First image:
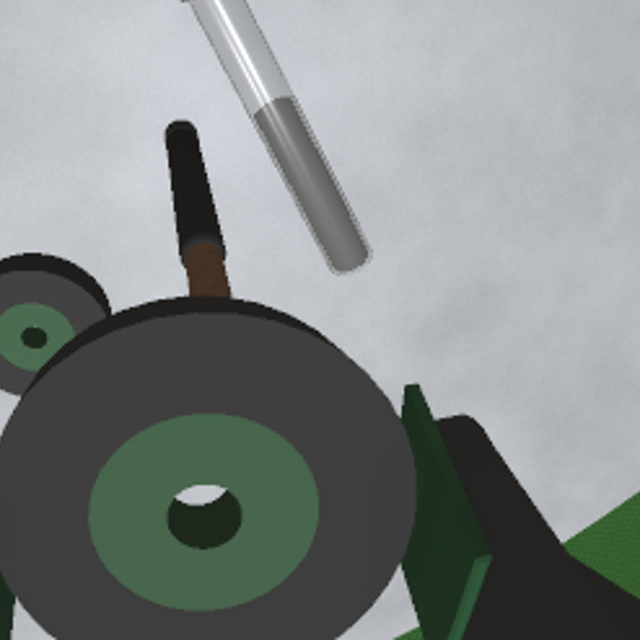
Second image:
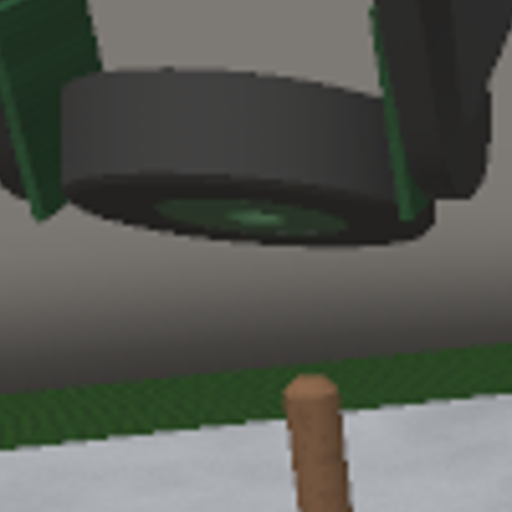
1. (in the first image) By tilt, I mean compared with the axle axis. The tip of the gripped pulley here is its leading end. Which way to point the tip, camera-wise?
Toward the camera.
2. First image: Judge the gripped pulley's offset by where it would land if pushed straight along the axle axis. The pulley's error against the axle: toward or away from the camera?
Toward
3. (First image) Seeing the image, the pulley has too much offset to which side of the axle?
The left
